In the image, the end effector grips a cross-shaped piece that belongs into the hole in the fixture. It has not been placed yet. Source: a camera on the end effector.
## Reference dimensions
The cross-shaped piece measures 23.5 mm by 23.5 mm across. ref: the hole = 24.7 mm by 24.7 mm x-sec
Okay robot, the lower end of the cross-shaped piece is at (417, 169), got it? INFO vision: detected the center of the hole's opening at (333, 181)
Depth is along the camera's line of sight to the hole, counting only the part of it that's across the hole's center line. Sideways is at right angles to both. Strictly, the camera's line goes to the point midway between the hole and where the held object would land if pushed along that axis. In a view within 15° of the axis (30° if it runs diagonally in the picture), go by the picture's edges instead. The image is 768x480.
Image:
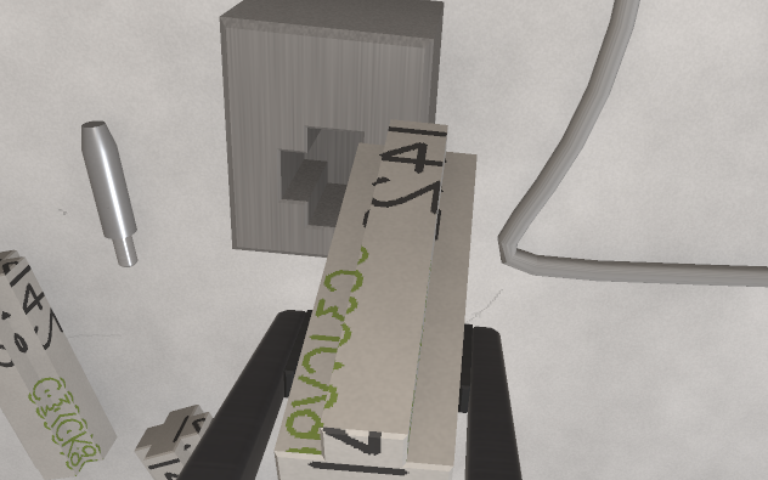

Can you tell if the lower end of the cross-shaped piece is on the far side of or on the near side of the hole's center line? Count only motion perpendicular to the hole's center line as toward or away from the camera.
near side
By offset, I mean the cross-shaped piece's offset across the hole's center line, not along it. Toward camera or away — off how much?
18.4 mm toward the camera.
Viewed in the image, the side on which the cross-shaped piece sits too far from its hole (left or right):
Right
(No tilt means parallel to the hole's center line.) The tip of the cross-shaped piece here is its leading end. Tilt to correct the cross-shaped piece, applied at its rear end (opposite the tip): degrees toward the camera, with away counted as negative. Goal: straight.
13°
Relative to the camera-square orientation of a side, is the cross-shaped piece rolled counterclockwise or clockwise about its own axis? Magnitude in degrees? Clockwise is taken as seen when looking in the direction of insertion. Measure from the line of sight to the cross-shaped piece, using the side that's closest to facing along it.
counterclockwise, 6 degrees
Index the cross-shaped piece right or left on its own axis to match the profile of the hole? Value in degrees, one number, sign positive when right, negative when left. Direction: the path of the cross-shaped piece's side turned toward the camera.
0
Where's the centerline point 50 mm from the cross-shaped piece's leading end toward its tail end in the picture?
(385, 358)
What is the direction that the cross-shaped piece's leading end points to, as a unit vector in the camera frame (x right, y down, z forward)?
[0.03, -0.66, 0.75]
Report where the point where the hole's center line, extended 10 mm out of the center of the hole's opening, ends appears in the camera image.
(325, 199)
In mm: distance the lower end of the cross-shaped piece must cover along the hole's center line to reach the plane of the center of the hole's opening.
20.2 mm
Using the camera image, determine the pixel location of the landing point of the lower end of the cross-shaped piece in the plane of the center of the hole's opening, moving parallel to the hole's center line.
(424, 135)
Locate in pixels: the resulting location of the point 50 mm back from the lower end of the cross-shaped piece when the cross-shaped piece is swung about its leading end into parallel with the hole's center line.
(389, 299)
